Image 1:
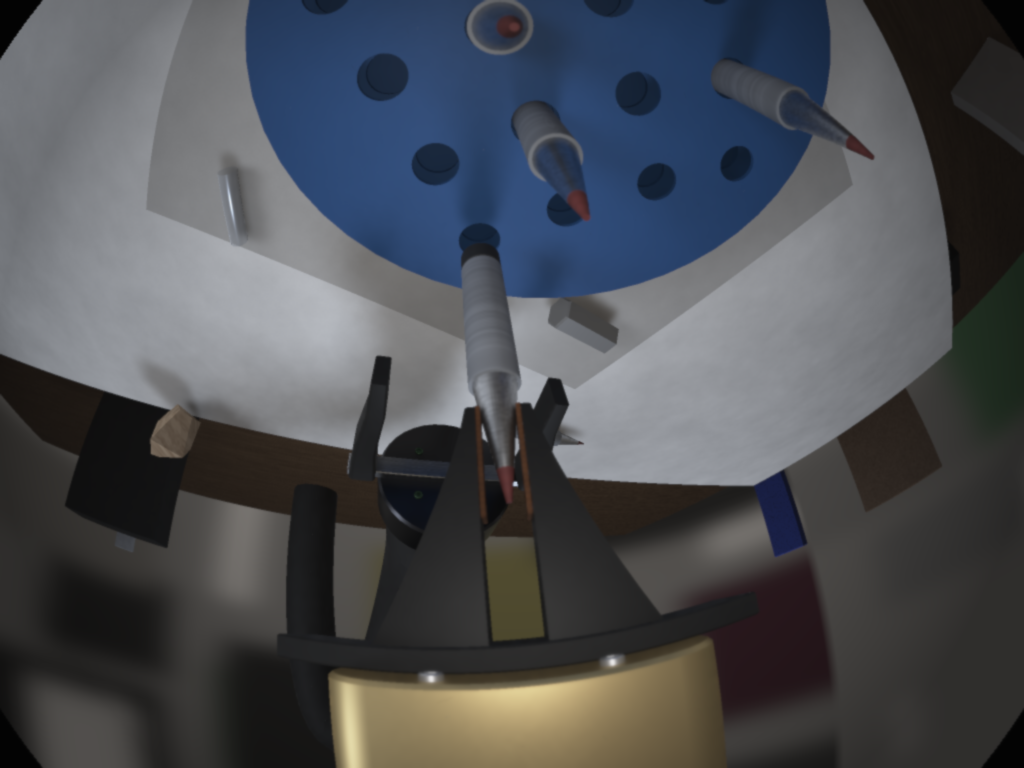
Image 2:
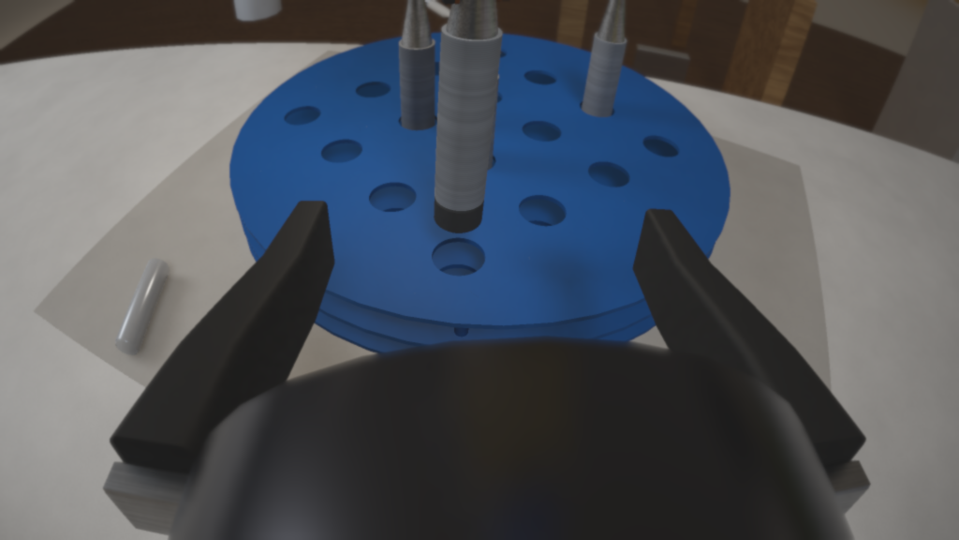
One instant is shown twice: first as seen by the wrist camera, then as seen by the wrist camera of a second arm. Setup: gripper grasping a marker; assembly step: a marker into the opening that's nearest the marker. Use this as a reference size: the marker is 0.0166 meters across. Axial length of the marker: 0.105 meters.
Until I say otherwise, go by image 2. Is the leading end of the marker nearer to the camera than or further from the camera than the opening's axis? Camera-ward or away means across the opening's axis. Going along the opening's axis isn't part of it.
Further

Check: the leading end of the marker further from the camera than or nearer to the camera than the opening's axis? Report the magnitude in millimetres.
Further, 1.7 mm

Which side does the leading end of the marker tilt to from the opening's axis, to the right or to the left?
Left
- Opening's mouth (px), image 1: [479, 240]
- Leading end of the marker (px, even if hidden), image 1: [480, 257]
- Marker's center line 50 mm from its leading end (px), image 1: [489, 342]
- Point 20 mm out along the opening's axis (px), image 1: [480, 265]
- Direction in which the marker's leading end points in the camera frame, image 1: [-0.12, -0.81, 0.58]
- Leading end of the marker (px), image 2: [457, 219]
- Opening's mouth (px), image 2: [458, 256]
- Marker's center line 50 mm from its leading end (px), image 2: [467, 87]
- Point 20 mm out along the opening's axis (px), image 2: [459, 214]
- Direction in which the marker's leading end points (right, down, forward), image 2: [-0.08, 0.69, 0.72]
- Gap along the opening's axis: 16.3 mm
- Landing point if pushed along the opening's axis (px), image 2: [456, 252]
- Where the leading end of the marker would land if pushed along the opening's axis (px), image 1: [479, 237]

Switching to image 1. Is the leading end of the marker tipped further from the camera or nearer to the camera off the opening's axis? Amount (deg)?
0°
